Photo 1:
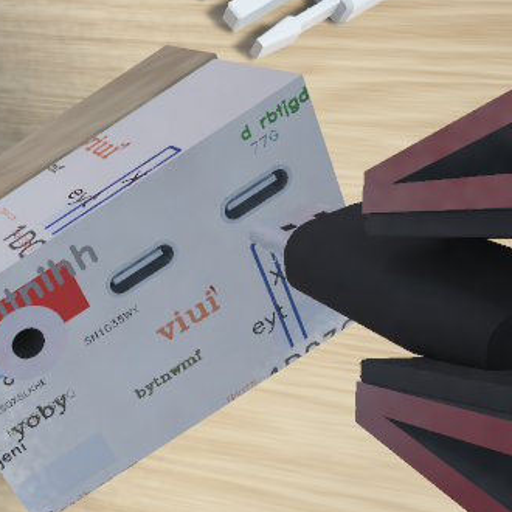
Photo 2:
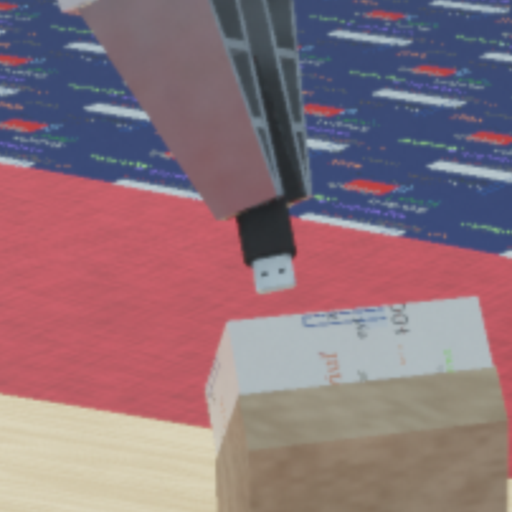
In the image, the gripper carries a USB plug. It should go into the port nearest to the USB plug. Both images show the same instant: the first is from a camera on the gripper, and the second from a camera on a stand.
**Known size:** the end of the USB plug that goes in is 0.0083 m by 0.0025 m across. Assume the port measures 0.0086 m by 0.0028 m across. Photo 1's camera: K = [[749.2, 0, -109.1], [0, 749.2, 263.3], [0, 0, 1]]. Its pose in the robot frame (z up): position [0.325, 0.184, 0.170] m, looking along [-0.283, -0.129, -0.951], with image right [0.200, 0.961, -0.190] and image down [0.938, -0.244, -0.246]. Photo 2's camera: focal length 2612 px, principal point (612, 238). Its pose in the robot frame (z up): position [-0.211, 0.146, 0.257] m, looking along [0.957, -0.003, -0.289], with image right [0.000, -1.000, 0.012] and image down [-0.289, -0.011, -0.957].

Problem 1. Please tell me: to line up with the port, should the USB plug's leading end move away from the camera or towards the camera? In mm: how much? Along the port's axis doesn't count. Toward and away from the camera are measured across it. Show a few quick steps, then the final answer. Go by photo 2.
Photo 2: tip at (276, 289), port at (267, 336)
Photo 1: tip at (283, 222), port at (256, 194)
Let g be the gap along the axis, d the offset away from photo 2's camera, and s the offset to the right in photo 2
s ≈ 3.7 mm
In photo 2 it looks 9.4 mm out along the axis: 0.92 g - 0.38 d = 9.4
In photo 1 it looks 3.6 mm out along the axis: 0.66 g + 0.49 d - 0.57 s = 3.6
Solving: g = 9.7 mm, d = -1.4 mm
So: Away, 1.4 mm
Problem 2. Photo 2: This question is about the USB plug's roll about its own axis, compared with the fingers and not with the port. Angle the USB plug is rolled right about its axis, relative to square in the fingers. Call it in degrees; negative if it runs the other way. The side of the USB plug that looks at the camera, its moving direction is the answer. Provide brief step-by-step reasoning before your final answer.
Across its tip, its midline runs from (257, 293) to (295, 285)
Square in the fingers, that would run from (259, 295) to (293, 282)
So it's rolled about 22° right
So: 22
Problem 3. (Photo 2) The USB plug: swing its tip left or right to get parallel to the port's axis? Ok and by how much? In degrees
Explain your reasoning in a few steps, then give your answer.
Tip at (276, 289)
10 mm back along its center line: (268, 246)
If it were straight, that would be at (268, 246)
The difference has a component of 0.0 px right
At about 4.8 px/mm, that's 0.0 / 4.8 = 0.0 mm
Its back end leans asin(0.0 / 10) = 0° that way
So: 0°
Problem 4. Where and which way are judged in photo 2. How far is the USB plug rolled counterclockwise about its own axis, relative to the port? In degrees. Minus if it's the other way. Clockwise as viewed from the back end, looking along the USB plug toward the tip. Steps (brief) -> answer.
Across its tip, its midline runs from (257, 293) to (295, 285)
Matched to the port, that would run from (257, 291) to (295, 287)
So it's rolled about 15° clockwise
So: -15
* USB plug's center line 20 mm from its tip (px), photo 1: (454, 298)
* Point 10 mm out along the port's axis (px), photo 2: (258, 293)
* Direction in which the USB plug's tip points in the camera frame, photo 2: [0.22, 0.89, -0.39]
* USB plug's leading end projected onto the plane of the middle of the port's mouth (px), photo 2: (284, 331)
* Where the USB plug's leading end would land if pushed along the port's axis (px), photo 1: (226, 196)
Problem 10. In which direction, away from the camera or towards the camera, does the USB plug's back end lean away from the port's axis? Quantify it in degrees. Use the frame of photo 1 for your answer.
0°
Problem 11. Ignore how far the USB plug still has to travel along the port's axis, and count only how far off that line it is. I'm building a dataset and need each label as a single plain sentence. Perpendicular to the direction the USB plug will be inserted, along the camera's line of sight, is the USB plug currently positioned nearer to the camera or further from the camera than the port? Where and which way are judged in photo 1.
It is positioned nearer to the camera.
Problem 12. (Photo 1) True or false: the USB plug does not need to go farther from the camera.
False
